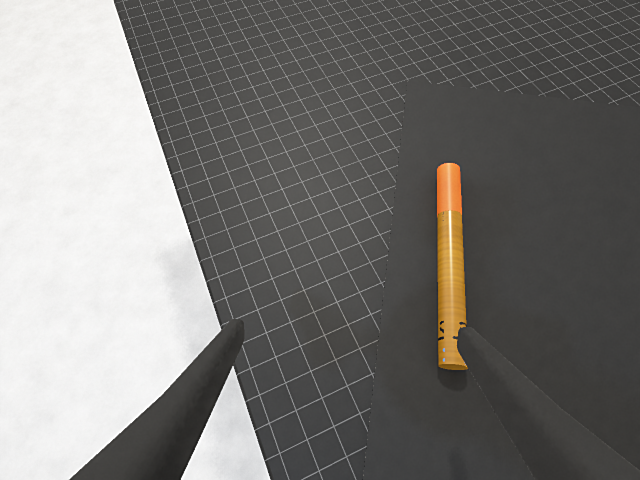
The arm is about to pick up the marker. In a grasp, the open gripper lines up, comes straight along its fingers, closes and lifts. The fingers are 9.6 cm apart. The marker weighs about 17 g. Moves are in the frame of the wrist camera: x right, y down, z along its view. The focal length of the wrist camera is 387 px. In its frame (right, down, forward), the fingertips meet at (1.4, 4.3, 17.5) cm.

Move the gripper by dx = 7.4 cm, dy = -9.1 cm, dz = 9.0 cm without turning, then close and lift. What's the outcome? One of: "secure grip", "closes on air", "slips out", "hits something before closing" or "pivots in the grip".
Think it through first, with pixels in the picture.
Open fingertips: (377, 168) and (519, 171)
Their height above the table: 2.3 cm
Way in: clear.
Between the pads: nothing. They close 0.4 cm short of it.
Answer: closes on air

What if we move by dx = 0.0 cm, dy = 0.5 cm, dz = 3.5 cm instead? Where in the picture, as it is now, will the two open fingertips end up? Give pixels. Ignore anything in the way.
(256, 325) and (434, 331)

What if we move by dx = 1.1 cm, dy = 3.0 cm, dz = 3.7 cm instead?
(278, 370) and (454, 376)
